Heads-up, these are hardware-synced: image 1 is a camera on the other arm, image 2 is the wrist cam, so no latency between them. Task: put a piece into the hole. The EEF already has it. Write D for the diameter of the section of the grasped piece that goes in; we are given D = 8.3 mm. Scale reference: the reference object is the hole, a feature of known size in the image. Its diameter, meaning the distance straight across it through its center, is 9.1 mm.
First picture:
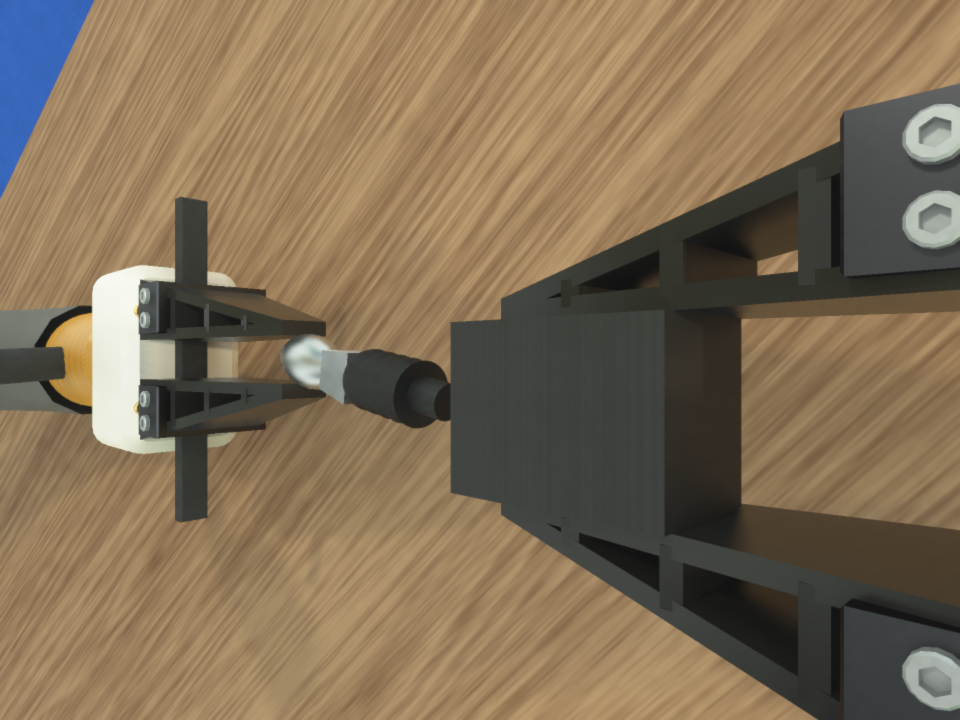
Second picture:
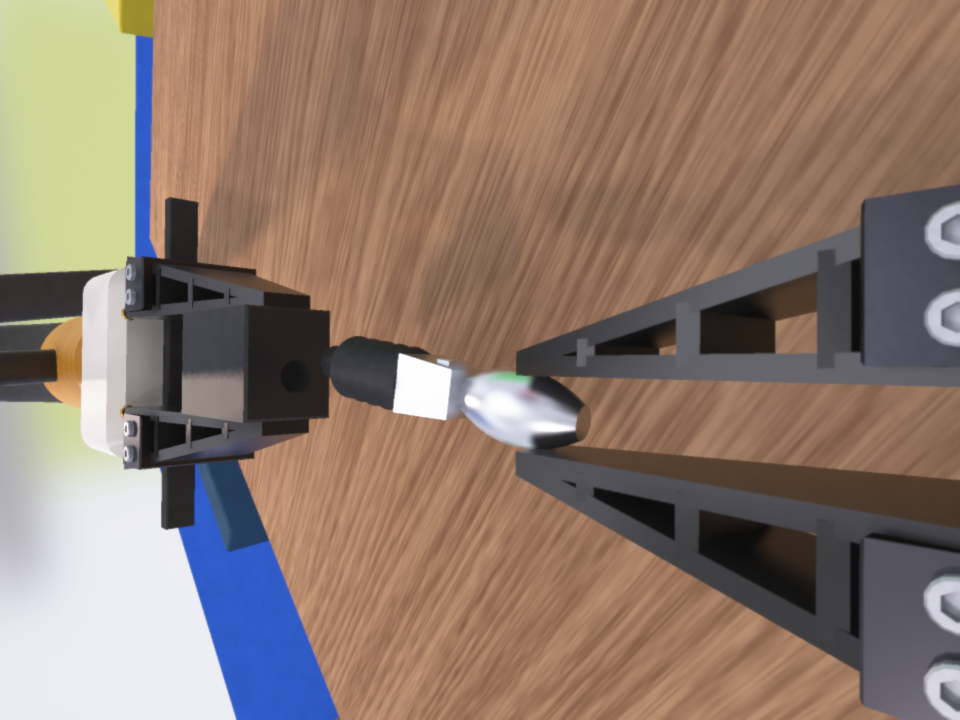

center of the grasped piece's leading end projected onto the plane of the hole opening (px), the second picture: (300, 361)
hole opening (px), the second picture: (296, 376)
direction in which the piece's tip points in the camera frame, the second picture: [-0.74, -0.14, 0.66]
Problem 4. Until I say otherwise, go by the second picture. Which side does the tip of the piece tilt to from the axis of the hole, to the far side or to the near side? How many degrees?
near side, 3.6 degrees
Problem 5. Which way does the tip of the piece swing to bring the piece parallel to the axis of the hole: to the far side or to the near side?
far side
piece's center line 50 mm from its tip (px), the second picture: (480, 397)
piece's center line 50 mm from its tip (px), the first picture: (329, 366)
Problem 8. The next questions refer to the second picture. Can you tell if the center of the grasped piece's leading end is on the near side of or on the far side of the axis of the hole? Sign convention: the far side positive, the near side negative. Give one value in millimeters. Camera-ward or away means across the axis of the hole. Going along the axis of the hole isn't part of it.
+1.2
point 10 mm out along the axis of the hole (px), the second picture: (316, 377)
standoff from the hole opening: 16.3 mm
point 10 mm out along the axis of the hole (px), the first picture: (465, 384)
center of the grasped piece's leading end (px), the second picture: (333, 361)
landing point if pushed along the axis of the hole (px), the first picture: (506, 406)
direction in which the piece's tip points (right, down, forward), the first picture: [0.67, 0.14, -0.73]
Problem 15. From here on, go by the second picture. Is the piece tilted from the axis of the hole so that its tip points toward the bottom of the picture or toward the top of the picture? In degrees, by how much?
up, 8.2 degrees
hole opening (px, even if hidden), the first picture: (501, 386)
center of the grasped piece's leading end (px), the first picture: (448, 402)
